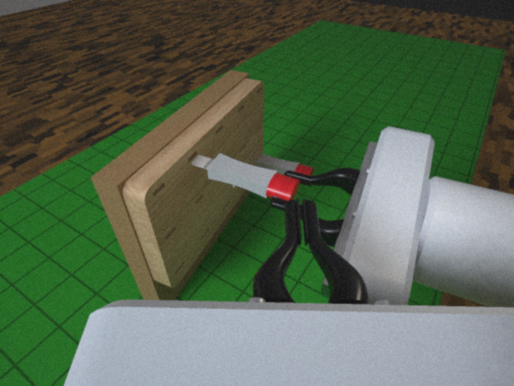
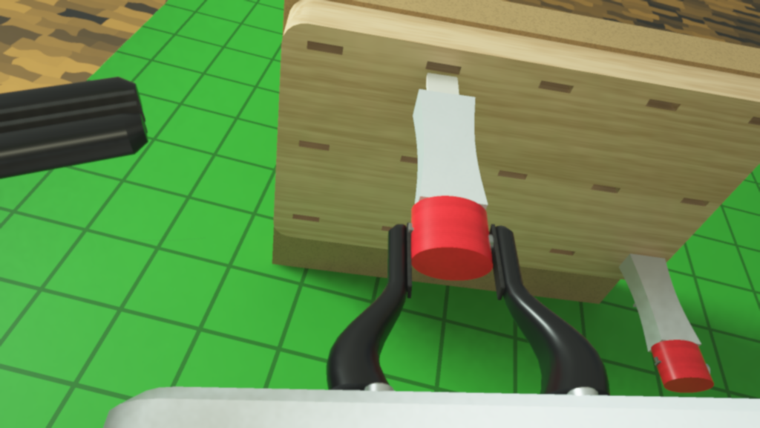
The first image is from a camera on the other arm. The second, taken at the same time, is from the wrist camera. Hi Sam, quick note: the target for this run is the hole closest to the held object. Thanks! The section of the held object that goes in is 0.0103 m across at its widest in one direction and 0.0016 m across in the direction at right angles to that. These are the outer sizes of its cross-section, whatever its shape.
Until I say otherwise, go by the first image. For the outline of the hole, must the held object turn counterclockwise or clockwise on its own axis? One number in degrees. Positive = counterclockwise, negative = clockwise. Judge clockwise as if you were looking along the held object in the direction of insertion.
-2
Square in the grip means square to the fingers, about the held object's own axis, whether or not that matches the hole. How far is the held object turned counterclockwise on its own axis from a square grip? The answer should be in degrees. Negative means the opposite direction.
-8
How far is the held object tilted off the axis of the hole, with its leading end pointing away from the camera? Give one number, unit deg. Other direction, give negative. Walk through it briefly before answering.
Leading end at (195, 159)
50 mm back along its center line: (257, 179)
If it were straight, that would be at (258, 177)
The difference has a component of 0.2 px away from the camera
At about 0.47 px/mm, that's 0.2 / 0.47 = 0.4 mm
Its back end leans asin(0.4 / 50) = 0° that way
=> 0
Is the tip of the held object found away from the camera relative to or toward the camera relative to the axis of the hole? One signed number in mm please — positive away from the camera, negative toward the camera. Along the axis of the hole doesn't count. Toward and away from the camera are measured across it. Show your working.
The first image: leading end at (195, 159), hole at (192, 156)
The second image: leading end at (441, 76), hole at (443, 67)
Let g be the gap along the axis, d the offset away from the first image's camera, and s the offset downward in the first image
s ≈ 1.7 mm
In the first image it looks 2.4 mm out along the axis: 0.86 g + 0.5 d = 2.4
In the second image it looks -0.8 mm across the axis (right is positive): 0.48 d - 0.88 s = -0.8
Solving: g = 1.9 mm, d = 1.4 mm
=> 1.4
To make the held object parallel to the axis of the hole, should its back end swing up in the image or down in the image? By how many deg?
up, 2°
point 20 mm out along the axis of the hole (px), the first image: (216, 163)
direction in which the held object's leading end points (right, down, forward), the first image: [-0.91, -0.30, 0.30]
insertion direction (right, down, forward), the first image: [-0.91, -0.27, 0.31]
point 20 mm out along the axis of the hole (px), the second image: (447, 103)
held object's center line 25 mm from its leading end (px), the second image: (444, 125)
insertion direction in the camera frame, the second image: [0.02, -0.74, 0.68]
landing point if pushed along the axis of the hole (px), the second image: (441, 73)
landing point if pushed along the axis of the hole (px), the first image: (192, 158)
